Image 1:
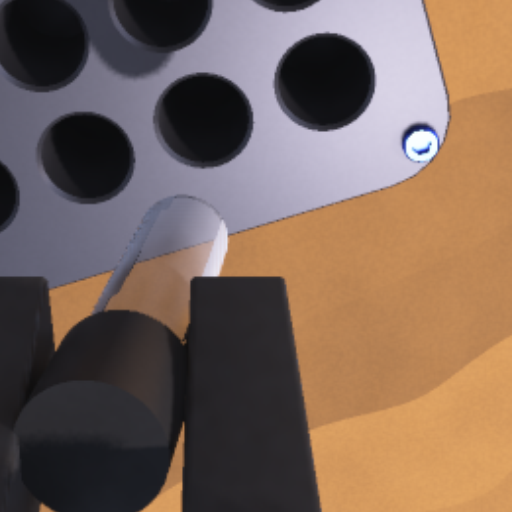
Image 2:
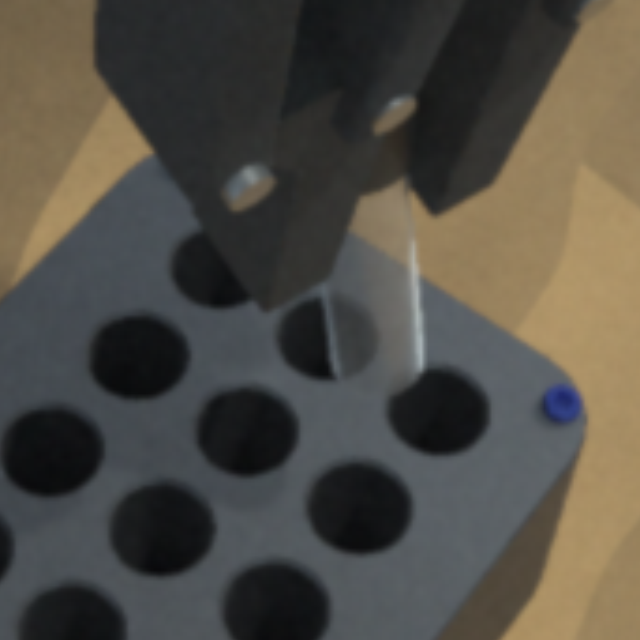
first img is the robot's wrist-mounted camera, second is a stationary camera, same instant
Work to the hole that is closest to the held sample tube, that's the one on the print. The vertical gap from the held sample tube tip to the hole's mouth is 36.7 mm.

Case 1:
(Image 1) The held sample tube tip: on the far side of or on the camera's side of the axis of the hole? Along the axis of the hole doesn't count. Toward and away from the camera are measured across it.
far side
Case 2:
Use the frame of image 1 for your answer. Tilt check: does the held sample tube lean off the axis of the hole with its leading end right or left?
right
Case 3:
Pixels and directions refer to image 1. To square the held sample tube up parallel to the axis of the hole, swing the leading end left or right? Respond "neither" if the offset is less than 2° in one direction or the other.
left
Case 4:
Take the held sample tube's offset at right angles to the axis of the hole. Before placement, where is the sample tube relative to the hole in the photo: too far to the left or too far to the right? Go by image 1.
It's too far to the left.
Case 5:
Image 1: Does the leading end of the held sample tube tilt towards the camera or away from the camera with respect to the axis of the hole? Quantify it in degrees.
away, 6°
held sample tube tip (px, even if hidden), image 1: (184, 236)
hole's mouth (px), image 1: (203, 121)
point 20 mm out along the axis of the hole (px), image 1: (200, 175)
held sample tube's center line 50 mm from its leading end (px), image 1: (101, 428)
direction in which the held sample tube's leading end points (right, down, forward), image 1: [0.10, -0.39, 0.92]
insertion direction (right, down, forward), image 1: [0.00, -0.49, 0.87]
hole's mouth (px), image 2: (358, 505)
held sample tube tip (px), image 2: (378, 362)
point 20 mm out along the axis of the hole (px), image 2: (372, 425)
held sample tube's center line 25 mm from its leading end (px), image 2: (364, 231)
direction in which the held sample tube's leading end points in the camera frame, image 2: [0.09, 0.63, 0.77]
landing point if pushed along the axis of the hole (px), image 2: (351, 516)
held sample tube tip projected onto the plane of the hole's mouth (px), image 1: (192, 126)
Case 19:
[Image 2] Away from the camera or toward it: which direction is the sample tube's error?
Toward the camera.
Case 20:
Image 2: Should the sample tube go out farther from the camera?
Yes
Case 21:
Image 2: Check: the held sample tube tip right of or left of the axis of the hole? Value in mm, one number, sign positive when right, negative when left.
-1
